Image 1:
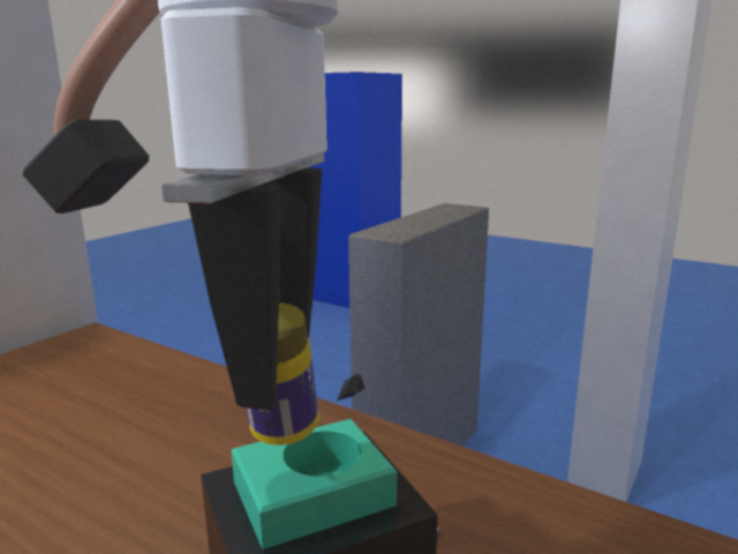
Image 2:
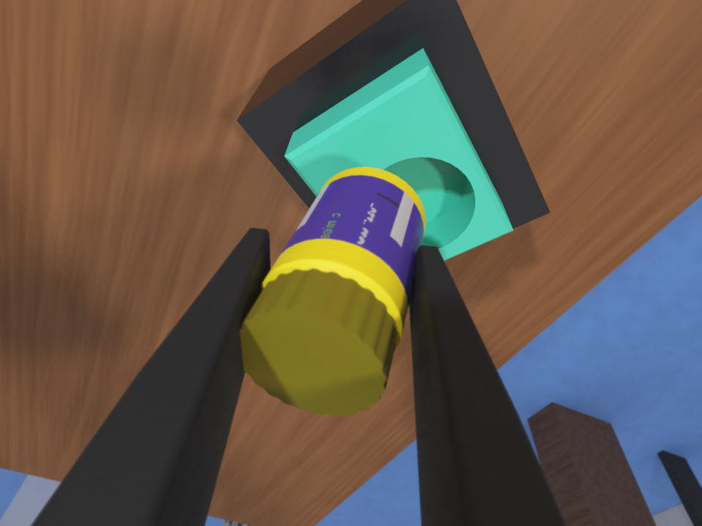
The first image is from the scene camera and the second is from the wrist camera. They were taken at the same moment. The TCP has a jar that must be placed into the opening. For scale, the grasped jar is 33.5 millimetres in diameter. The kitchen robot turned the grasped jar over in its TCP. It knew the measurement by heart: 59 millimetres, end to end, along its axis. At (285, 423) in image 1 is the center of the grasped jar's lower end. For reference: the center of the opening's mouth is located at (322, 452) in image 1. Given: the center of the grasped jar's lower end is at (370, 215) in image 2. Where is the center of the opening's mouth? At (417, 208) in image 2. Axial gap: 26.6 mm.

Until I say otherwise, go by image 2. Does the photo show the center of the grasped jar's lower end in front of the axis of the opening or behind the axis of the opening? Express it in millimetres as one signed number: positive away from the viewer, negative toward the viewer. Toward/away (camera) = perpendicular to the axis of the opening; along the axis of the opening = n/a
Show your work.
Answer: Image 2: leading end at (370, 215), opening at (417, 208)
Image 1: leading end at (285, 423), opening at (322, 452)
Let g be the gap along the axis, d the offset away from image 2's camera, and s the offset to the right in image 2
s ≈ -15.6 mm
In image 2 it looks -0.2 mm out along the axis: 0.54 g + 0.84 d + 0.07 s = -0.2
In image 1 it looks 14.6 mm out along the axis: 0.83 g - 0.06 d + 0.55 s = 14.6
Solving: g = 26.8 mm, d = -16.1 mm
Answer: -16.1
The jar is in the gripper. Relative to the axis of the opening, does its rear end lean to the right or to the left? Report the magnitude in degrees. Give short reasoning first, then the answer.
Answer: Leading end at (370, 215)
50 mm back along its center line: (321, 335)
If it were straight, that would be at (367, 343)
The difference has a component of 45.4 px to the left
At about 4.61 px/mm, that's 45.4 / 4.61 = 9.8 mm
Its rear end leans asin(9.8 / 50) = 11° that way, so its leading end points to the right
Answer: left, 11°
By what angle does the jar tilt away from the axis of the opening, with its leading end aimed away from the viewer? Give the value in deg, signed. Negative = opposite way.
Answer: +2
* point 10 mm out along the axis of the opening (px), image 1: (321, 435)
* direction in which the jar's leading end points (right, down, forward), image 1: [0.06, 0.87, 0.48]
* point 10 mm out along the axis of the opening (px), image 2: (419, 224)
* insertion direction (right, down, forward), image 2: [0.05, -0.63, 0.77]
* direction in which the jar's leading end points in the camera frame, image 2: [0.25, -0.60, 0.76]
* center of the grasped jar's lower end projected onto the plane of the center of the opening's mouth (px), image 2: (371, 173)
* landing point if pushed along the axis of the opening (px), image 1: (287, 470)
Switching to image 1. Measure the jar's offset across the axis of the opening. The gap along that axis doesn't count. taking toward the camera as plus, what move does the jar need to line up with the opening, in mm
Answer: -13.1 mm
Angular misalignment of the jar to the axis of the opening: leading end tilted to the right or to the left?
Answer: right
